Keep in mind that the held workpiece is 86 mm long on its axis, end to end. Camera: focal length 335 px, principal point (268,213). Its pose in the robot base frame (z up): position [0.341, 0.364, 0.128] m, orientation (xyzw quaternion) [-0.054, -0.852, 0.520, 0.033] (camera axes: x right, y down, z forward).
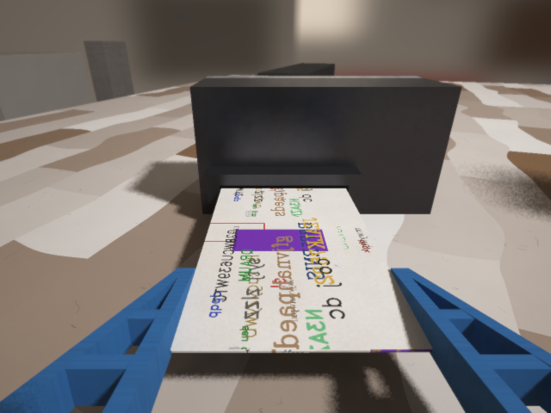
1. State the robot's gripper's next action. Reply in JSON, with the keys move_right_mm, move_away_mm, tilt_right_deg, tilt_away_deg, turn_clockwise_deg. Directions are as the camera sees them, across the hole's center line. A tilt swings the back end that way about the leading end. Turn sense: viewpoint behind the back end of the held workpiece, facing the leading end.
{"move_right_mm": 0.0, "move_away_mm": 0.2, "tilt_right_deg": 0, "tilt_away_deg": 0, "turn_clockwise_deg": 0}

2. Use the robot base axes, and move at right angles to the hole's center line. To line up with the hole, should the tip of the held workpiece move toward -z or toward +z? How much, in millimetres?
0.2 mm -z

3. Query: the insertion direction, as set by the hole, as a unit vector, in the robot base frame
[-0.13, -0.99, 0.00]

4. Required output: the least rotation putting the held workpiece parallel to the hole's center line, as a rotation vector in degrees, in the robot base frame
[0, 0, 0]

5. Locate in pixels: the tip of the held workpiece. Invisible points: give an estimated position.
(283,189)

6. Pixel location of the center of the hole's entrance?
(283,189)

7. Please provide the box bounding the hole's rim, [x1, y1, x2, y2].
[219, 187, 347, 191]

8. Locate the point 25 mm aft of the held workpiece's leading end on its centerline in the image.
(286,215)

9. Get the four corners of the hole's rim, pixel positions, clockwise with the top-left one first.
(219,187), (347,187), (346,191), (220,191)

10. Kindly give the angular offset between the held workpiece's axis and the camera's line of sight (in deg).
23

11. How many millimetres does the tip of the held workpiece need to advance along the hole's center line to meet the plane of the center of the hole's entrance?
0.2 mm

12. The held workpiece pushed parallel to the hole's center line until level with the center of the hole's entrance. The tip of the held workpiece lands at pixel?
(283,189)
